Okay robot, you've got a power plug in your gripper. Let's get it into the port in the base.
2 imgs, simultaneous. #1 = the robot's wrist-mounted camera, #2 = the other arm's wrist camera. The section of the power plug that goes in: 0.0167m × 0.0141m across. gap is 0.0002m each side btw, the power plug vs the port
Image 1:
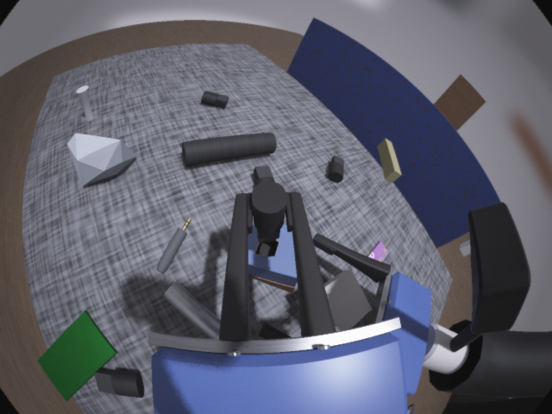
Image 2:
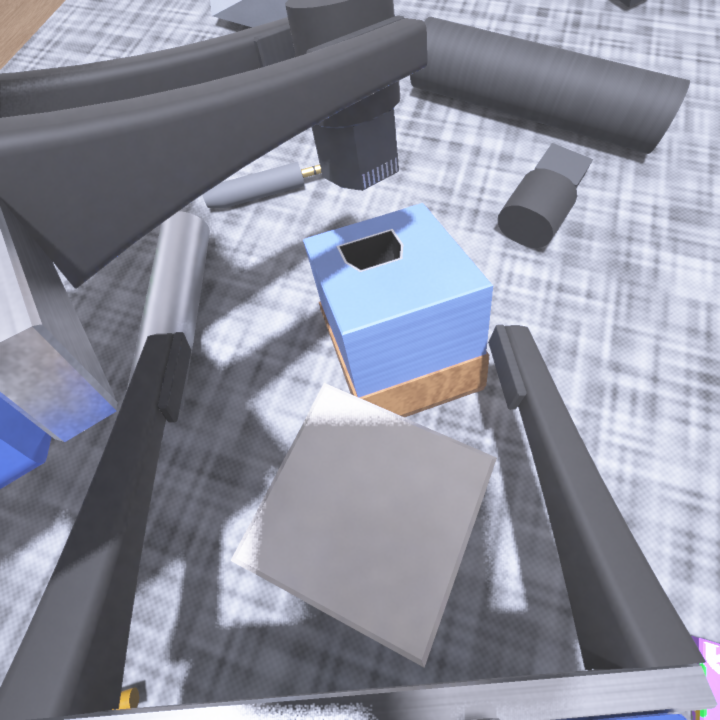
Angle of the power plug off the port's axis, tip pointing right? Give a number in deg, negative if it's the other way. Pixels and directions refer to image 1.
0

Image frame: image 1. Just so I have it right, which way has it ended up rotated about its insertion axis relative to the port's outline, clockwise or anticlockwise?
Anticlockwise

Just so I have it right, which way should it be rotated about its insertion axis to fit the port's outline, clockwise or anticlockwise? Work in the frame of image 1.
Clockwise
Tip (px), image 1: [268, 230]
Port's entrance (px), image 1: [267, 246]
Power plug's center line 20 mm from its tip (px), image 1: [268, 214]
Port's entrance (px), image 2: [372, 251]
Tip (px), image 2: [364, 173]
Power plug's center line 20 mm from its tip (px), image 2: [351, 86]
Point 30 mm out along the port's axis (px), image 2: [357, 149]
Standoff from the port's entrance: 23.7 mm
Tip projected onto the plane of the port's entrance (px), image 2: [375, 250]
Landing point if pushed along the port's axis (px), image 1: [268, 245]

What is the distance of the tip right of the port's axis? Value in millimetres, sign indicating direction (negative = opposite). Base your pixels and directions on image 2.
0.8

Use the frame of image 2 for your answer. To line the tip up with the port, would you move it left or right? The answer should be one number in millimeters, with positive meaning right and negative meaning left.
-0.8
